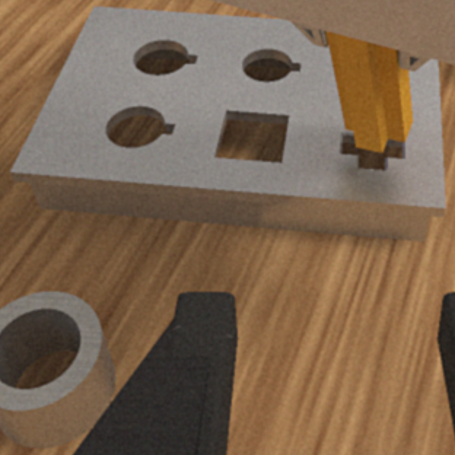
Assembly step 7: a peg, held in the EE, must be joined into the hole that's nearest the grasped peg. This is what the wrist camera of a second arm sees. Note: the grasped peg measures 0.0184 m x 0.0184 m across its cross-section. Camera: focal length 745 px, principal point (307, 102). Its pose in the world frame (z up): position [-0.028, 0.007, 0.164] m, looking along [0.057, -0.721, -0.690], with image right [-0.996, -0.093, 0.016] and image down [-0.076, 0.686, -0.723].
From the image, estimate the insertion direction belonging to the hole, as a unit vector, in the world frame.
[0.00, 0.00, -1.00]
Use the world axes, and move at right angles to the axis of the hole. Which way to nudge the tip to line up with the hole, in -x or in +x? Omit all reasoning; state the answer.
+x
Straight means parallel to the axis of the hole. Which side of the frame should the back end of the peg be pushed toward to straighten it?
Right
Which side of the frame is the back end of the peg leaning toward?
Left
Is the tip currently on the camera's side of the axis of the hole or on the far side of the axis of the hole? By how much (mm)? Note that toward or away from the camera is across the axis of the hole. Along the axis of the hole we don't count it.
camera's side, 2.5 mm
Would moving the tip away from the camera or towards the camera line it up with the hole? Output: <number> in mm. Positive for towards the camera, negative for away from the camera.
-2.5
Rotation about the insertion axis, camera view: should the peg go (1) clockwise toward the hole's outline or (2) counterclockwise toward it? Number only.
2
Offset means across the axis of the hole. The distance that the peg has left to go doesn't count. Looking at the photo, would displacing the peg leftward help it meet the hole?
Yes
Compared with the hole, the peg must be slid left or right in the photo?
Left
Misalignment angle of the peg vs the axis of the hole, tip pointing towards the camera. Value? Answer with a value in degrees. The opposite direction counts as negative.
-7
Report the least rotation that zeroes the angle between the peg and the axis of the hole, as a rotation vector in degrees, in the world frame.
[7, -10, 0]
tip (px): (379, 125)
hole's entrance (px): (372, 145)
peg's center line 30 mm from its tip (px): (369, 55)
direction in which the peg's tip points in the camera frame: [0.16, 0.64, 0.75]
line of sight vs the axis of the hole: 43°
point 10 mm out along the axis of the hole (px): (375, 122)
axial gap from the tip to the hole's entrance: 11.4 mm
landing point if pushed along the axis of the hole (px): (376, 151)
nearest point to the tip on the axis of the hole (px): (375, 119)
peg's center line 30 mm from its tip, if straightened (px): (388, 46)
